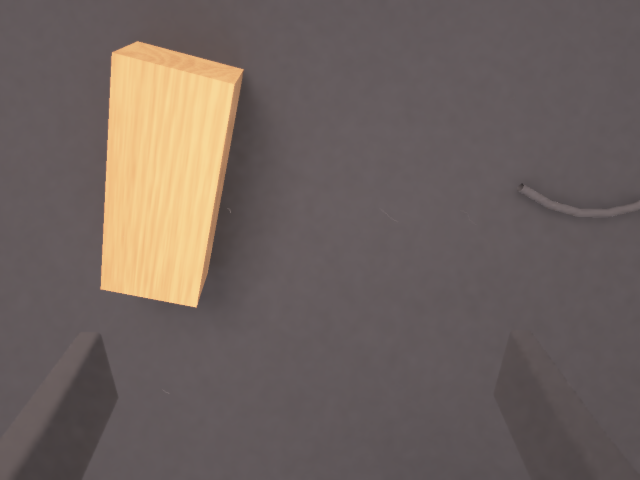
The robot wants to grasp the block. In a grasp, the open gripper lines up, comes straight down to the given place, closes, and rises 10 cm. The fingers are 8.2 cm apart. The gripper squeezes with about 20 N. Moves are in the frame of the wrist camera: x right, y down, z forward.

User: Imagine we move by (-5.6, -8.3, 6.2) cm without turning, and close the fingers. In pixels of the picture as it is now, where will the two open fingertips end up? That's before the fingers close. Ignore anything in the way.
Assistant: (26, 71) and (269, 73)

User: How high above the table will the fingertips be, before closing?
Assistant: 1.9 cm

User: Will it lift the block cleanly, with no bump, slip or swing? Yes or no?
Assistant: Yes

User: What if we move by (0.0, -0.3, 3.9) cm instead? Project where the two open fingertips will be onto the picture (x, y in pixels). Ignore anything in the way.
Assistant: (169, 319) and (450, 318)

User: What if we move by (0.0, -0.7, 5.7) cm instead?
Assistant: (187, 299) and (436, 298)

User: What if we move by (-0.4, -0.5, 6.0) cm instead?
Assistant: (176, 306) and (421, 305)
